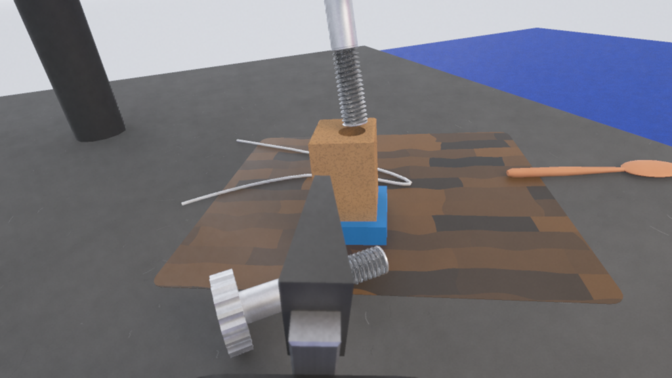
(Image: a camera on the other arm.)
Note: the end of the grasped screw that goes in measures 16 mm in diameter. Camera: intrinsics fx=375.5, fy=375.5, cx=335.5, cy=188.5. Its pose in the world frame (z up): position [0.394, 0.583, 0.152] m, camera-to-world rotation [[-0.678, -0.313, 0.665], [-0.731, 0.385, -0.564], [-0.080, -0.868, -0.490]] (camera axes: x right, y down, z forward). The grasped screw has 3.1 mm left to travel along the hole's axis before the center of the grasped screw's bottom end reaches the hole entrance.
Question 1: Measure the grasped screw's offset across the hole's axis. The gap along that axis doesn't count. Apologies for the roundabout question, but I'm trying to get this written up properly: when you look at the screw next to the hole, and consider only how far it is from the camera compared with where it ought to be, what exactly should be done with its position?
Move it closer to the camera

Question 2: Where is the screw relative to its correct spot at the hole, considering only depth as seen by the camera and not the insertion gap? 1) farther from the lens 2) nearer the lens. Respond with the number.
1

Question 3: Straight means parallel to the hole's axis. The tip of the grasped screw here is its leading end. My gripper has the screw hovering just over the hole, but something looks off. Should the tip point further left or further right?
Further left.

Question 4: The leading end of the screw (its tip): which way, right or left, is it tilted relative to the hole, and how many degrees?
Right, 5°

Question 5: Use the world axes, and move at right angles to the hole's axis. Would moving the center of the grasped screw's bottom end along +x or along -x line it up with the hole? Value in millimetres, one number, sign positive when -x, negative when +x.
+1.2

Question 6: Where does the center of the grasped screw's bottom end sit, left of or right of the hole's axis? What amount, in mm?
right, 2.3 mm

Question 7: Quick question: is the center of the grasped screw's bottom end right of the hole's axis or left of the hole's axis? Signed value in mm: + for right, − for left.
+2.3

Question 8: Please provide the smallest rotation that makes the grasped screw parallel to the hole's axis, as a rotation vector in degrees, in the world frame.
[-2, -9, 0]

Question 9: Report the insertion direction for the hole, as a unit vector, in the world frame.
[0.00, 0.00, -1.00]

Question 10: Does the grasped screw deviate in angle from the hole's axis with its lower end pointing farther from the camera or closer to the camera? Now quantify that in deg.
closer, 8°
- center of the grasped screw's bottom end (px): [355, 123]
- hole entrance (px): [351, 131]
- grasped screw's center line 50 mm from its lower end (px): [343, 37]
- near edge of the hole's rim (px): [352, 136]
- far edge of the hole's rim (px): [351, 126]
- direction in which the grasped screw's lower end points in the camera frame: [0.16, 0.92, 0.36]
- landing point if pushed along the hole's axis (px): [355, 128]
